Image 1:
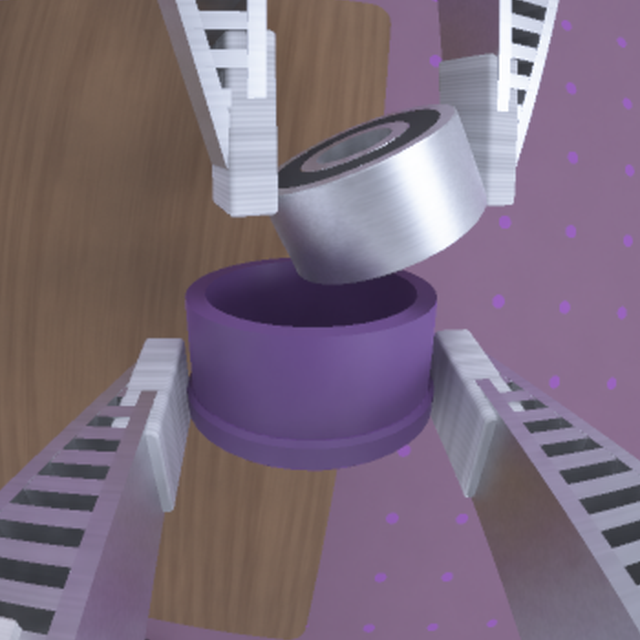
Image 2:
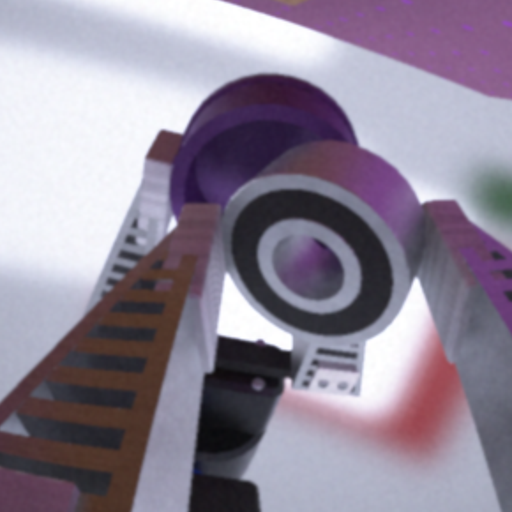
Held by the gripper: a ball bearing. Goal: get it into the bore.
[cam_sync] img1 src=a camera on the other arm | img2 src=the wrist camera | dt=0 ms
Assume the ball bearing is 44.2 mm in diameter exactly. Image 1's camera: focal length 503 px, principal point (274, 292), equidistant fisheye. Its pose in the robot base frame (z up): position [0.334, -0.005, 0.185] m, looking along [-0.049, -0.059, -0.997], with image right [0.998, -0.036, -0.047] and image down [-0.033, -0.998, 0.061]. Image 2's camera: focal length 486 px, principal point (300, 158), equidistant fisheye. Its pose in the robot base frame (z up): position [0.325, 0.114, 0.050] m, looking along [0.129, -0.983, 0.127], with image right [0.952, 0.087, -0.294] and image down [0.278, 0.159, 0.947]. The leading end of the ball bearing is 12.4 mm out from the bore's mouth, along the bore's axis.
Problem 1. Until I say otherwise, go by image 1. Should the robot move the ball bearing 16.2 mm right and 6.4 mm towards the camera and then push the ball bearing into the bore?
No. That move goes the wrong way. Swing the ball bearing's back end 24° right and 11° away from the camera, pivoting on its leading end. Shift the ball bearing 16.2 mm left and 6.4 mm towards the camera. Then push it straight in.
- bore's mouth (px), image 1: (311, 287)
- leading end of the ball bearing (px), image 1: (388, 225)
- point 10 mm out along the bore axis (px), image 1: (311, 241)
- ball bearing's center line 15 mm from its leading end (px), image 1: (361, 162)
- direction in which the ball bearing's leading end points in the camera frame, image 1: [0.44, 0.81, 0.38]
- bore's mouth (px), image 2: (267, 200)
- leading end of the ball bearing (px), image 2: (338, 226)
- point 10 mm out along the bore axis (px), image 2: (266, 219)
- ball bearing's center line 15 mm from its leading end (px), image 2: (314, 258)
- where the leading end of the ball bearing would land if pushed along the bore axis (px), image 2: (333, 201)
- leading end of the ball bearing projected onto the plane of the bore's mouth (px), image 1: (386, 280)
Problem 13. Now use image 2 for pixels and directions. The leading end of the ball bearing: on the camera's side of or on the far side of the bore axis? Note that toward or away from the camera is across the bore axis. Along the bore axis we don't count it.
far side
